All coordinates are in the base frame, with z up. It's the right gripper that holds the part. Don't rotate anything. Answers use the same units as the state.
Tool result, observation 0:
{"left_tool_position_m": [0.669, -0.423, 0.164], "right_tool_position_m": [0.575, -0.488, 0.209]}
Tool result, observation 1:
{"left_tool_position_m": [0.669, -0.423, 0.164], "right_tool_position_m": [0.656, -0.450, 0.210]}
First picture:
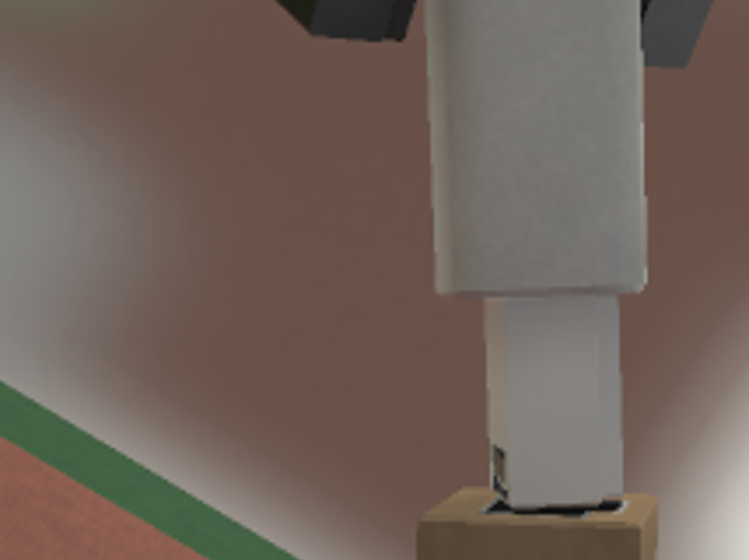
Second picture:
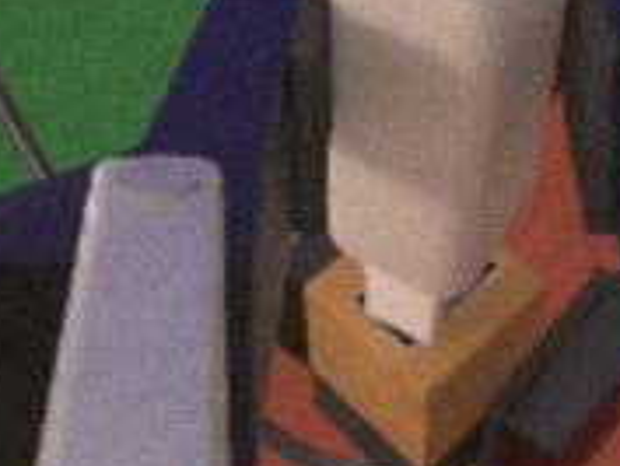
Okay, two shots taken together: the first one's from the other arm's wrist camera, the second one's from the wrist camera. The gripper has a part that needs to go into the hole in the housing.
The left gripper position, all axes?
[0.669, -0.423, 0.164]

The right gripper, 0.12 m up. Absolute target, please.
[0.656, -0.450, 0.330]
